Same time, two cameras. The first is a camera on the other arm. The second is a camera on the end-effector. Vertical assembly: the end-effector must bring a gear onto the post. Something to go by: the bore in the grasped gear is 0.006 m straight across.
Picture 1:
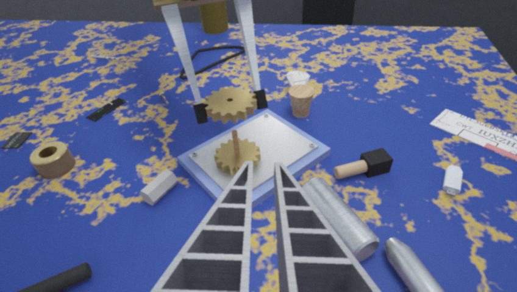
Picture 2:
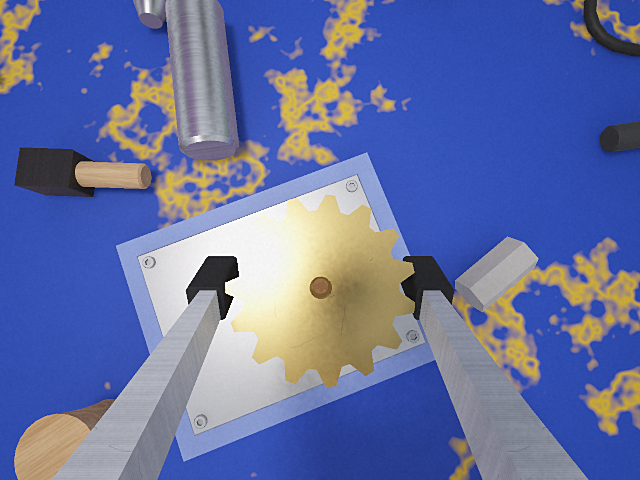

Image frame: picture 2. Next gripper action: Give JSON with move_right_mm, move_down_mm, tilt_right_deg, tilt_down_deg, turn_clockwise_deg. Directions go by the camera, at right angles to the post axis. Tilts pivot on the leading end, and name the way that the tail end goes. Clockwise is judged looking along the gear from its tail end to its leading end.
{"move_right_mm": 0.0, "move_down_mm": 0.0, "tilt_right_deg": 0, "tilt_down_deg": 0, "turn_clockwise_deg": 0}
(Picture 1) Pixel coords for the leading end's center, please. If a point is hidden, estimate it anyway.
[231, 107]
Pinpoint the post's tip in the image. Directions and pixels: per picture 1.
[234, 131]
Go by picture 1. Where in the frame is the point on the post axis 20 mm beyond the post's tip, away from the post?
[232, 115]
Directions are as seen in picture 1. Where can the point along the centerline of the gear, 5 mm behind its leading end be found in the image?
[230, 103]
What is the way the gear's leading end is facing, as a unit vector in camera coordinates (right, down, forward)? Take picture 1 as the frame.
[0.06, 0.74, 0.66]
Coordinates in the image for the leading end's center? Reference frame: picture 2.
[320, 287]
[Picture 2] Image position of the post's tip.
[320, 285]
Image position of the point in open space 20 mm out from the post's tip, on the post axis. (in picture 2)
[320, 286]
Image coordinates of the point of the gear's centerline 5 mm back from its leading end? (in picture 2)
[320, 287]
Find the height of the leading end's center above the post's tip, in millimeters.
29
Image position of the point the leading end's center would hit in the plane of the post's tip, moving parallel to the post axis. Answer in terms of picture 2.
[320, 286]
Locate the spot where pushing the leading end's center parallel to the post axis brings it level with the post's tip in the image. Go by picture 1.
[234, 131]
